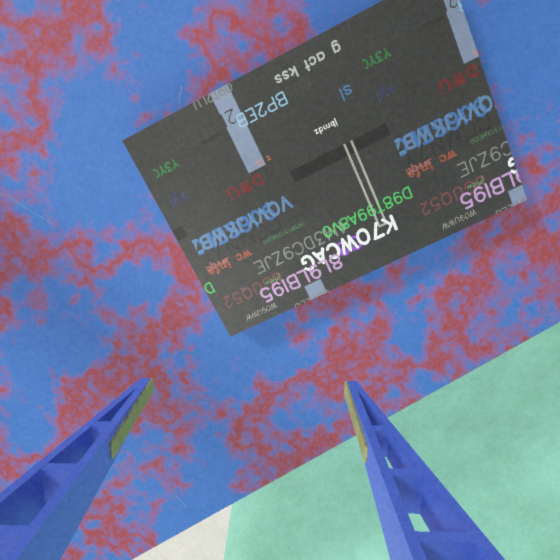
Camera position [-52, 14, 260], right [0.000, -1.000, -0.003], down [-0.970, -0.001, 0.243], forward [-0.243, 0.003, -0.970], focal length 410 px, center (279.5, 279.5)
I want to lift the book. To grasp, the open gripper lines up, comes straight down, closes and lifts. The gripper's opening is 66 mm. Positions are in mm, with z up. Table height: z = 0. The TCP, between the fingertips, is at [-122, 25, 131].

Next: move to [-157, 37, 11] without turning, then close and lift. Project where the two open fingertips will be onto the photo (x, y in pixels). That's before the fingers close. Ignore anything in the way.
[194, 343] and [296, 344]

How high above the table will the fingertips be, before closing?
11 mm

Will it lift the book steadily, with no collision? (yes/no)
no

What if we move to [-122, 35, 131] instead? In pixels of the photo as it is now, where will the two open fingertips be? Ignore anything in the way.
[125, 384] and [316, 387]

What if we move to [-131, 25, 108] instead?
[172, 377] and [334, 380]

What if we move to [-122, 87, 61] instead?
[74, 317] and [203, 319]

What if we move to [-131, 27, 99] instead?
[173, 367] and [328, 369]

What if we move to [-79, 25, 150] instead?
[123, 278] and [362, 281]

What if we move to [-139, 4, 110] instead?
[224, 398] and [386, 400]

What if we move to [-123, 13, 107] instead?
[201, 358] and [364, 360]

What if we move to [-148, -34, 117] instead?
[318, 426] and [485, 429]
